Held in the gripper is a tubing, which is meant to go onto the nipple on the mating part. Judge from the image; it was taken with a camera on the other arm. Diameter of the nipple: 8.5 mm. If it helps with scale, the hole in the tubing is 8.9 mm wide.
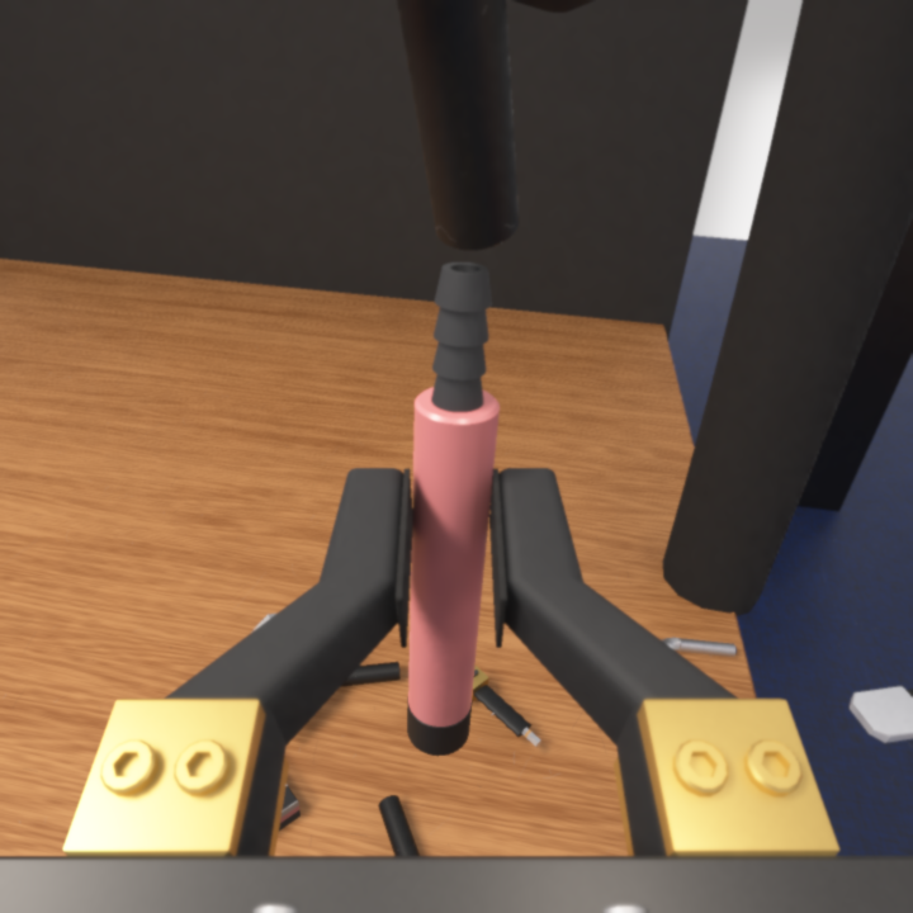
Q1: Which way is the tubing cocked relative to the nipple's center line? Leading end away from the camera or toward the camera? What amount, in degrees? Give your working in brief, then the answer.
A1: If it were straight, the tubing would be seen about 78° from end-on
It's seen about 58° from end-on
Its back end leans 78 - 58 = 20° toward the camera, so its leading end points away from the camera
So: Away, 20°
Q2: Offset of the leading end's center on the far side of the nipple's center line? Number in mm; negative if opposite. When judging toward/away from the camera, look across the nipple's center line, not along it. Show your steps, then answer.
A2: Leading end at [477, 226], nipple at [465, 268]
Gap along the axis ≈ 6.0 mm
Pushed straight on, it lands at [474, 270]
Its miss has a component of 1.6 px toward the camera
Scale that way ≈ 1.9 px/mm
Offset = 1.6 / 1.9 = 0.8 mm
So: -0.8
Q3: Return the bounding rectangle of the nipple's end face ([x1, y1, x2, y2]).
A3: [442, 262, 488, 274]
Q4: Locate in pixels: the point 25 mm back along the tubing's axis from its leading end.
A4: [454, 23]
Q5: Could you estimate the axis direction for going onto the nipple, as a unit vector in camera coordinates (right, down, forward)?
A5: [-0.05, 0.85, 0.53]
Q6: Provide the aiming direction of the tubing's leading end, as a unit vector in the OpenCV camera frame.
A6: [0.13, 0.60, 0.79]
